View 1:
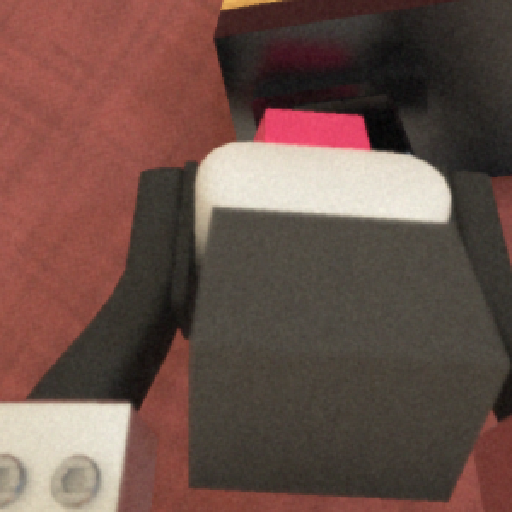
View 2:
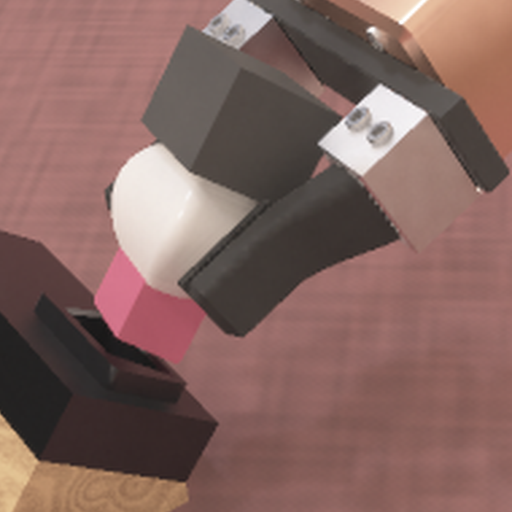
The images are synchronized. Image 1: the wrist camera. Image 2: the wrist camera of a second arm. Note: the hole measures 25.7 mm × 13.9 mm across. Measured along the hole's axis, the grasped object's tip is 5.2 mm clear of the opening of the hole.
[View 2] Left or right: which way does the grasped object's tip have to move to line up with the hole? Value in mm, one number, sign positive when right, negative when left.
-3

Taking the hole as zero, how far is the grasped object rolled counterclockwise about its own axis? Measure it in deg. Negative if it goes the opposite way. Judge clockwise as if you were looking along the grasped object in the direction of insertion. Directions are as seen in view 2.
-14

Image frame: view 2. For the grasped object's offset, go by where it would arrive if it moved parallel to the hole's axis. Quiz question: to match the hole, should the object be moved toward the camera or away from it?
Away from it

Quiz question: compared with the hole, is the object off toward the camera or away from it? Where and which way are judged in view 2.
Toward it

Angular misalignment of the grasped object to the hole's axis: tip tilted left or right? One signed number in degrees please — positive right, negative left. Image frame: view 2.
+1

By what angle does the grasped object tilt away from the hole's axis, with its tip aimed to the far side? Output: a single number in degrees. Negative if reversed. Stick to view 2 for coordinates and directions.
0

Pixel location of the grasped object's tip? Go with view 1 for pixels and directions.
[309, 142]

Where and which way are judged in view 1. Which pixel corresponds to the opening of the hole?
[342, 134]

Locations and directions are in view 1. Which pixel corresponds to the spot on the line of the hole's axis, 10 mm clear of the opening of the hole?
[347, 162]

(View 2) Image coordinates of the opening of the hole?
[114, 337]

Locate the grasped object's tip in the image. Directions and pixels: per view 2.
[132, 329]

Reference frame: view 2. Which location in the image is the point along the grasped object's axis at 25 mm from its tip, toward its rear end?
[185, 224]

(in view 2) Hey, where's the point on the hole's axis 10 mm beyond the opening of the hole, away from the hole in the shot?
[135, 297]

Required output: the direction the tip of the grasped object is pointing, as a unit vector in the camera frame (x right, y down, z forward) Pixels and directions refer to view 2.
[-0.47, 0.83, 0.31]

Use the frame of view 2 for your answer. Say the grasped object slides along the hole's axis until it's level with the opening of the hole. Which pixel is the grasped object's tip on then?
[121, 350]

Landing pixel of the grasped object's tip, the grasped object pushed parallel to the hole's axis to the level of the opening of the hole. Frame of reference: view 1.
[308, 128]
